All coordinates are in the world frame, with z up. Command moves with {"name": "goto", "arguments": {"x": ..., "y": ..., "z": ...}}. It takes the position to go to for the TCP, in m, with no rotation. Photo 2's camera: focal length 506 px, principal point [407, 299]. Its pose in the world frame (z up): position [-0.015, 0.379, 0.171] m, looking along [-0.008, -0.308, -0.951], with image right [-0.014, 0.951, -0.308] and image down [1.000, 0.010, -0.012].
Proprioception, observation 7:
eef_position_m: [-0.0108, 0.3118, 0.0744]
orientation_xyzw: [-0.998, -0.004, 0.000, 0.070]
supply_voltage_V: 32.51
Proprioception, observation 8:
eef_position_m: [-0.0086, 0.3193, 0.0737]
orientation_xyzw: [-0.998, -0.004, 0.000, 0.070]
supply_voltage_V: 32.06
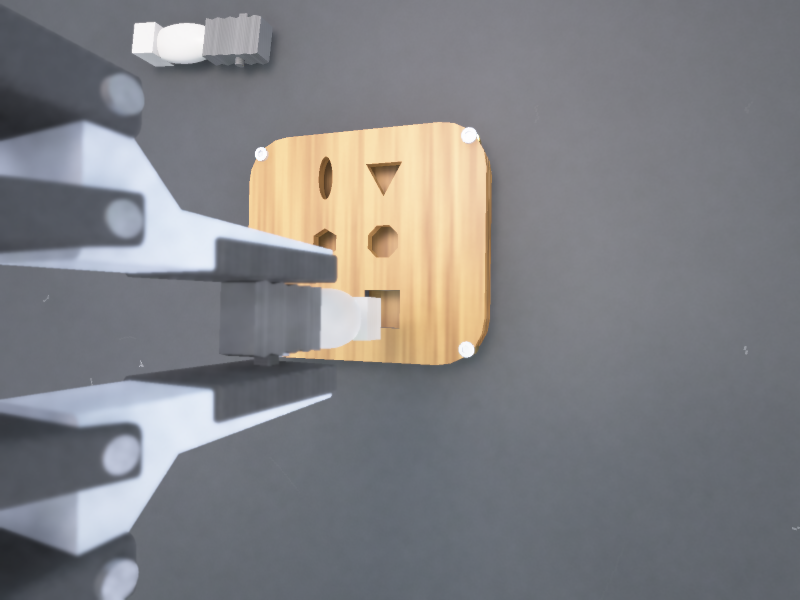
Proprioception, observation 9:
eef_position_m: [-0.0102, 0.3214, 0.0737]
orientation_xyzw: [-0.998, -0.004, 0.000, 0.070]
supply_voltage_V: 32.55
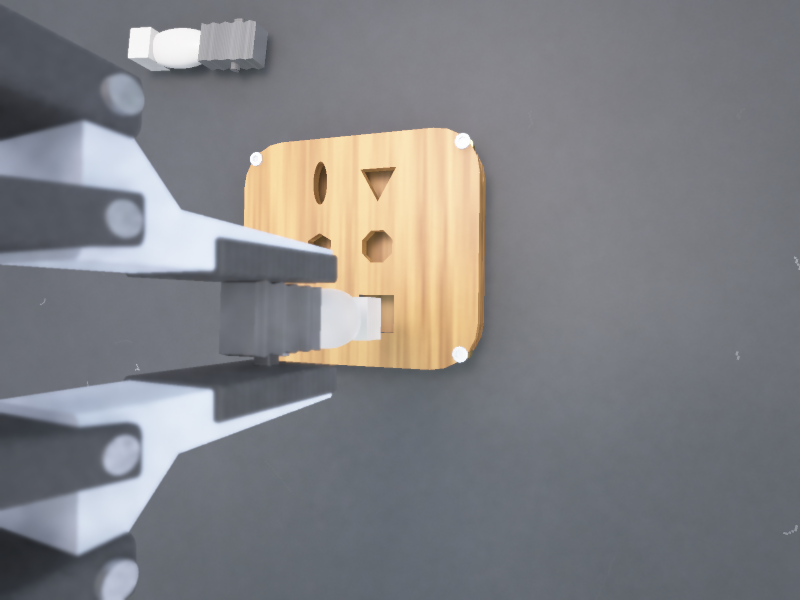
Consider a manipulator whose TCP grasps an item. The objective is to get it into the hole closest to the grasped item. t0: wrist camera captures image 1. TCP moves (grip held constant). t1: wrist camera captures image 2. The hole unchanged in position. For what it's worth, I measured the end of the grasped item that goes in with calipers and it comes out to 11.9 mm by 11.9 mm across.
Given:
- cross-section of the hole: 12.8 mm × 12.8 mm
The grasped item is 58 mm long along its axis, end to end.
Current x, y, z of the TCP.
[-0.0102, 0.3214, 0.0737]

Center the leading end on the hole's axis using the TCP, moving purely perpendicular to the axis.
{"name": "goto", "arguments": {"x": -0.0112, "y": 0.3176, "z": 0.0737}}

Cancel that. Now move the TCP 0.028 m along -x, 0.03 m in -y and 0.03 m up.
{"name": "goto", "arguments": {"x": -0.0382, "y": 0.2914, "z": 0.1037}}
